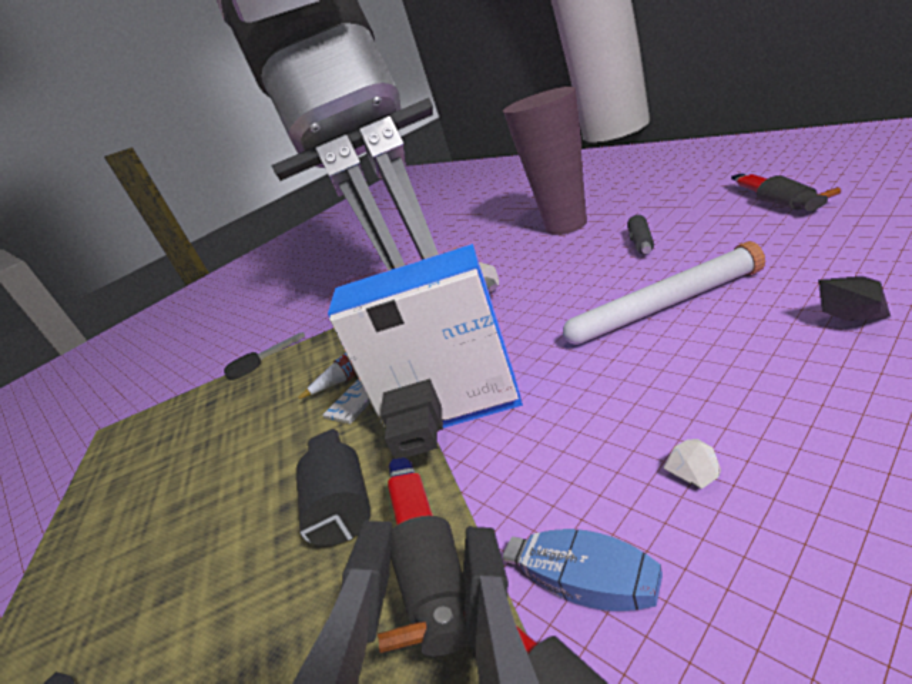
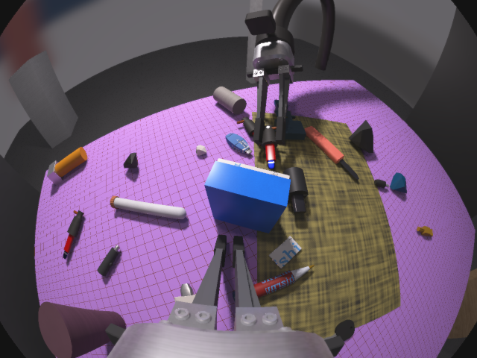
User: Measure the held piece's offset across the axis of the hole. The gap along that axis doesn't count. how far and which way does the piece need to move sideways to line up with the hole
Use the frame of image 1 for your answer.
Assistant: 4.7 mm right
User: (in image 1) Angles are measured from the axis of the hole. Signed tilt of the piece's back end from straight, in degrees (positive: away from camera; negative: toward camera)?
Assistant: -5°
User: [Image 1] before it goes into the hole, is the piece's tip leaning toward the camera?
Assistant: no
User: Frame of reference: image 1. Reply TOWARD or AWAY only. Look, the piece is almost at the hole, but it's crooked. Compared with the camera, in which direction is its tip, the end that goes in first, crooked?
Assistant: AWAY
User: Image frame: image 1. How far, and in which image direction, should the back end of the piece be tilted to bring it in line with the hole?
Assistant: 12° to the left
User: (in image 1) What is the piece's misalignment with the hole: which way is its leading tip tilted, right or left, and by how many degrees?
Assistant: Left, 12 degrees
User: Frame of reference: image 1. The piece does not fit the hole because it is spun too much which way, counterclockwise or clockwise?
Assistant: clockwise
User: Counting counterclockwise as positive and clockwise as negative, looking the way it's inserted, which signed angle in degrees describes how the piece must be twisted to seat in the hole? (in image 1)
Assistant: 17°
